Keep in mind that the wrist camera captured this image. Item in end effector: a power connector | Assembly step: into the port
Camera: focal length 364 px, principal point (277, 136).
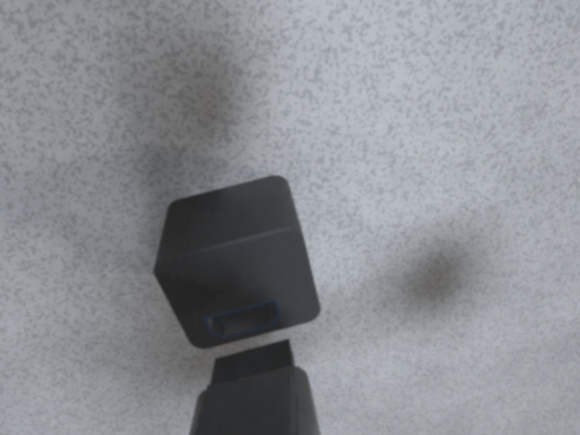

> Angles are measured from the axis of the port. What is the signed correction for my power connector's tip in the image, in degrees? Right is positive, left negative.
-4°
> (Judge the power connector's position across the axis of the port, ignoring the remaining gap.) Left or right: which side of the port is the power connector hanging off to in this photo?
right
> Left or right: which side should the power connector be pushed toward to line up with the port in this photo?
left
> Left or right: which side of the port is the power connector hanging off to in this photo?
right
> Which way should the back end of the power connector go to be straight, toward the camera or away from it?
Away from the camera, by 23°.
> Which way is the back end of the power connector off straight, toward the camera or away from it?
Toward the camera, by 23°.
